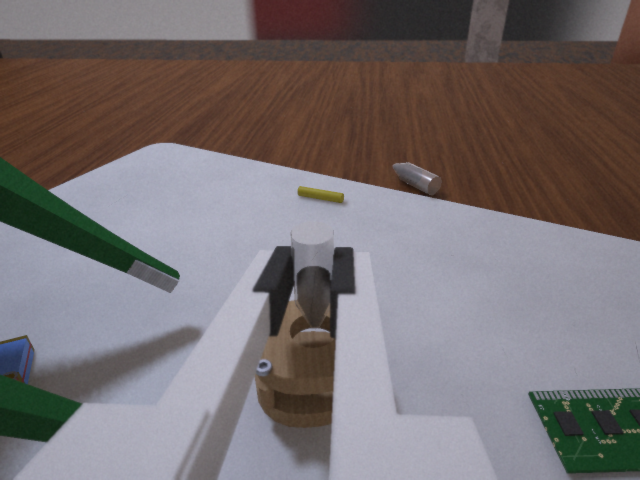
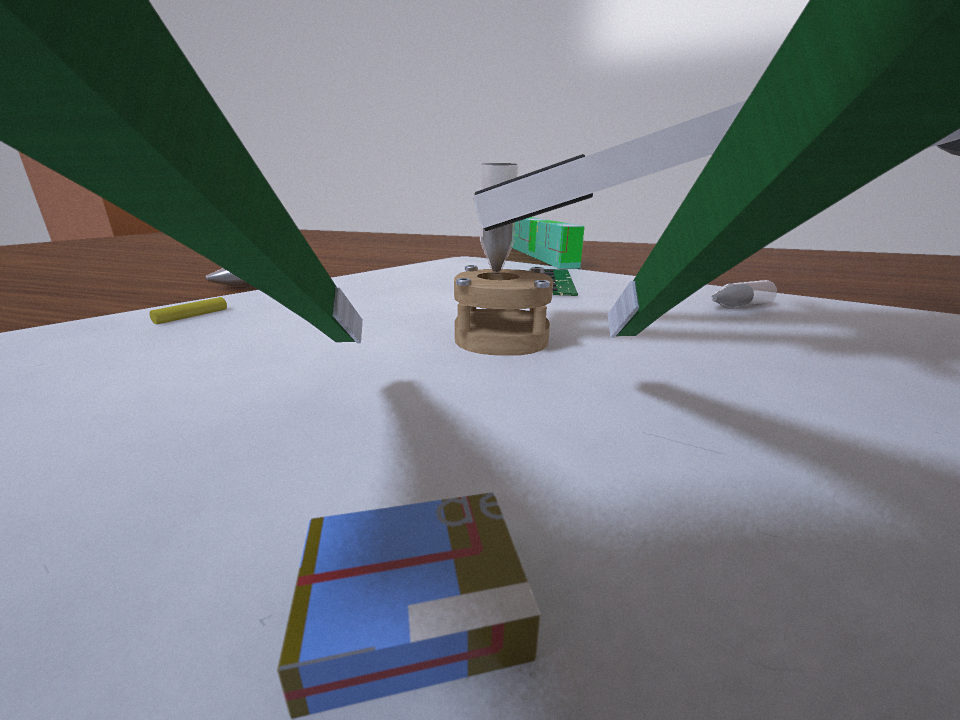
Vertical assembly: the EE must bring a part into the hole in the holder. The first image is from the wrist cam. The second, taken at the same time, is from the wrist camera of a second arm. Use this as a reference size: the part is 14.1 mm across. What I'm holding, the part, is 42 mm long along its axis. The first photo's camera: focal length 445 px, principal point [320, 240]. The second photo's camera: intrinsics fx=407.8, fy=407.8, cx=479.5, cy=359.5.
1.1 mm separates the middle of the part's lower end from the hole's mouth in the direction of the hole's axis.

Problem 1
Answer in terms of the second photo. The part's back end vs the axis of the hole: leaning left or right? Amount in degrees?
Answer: 0°
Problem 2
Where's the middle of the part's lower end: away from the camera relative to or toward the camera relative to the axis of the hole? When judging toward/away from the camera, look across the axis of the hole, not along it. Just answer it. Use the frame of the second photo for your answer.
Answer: Away
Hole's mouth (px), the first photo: [313, 329]
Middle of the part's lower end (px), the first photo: [315, 325]
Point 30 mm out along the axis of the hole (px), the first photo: [311, 265]
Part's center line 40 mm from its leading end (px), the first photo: [312, 236]
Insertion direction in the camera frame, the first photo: [0.02, 0.83, 0.55]
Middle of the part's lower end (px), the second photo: [496, 273]
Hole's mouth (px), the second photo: [498, 276]
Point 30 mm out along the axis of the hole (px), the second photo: [500, 199]
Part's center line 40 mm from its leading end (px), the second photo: [499, 168]
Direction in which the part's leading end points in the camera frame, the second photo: [-0.01, 0.93, 0.38]
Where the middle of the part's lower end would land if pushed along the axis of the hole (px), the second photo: [496, 275]
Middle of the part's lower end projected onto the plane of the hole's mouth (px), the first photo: [315, 328]
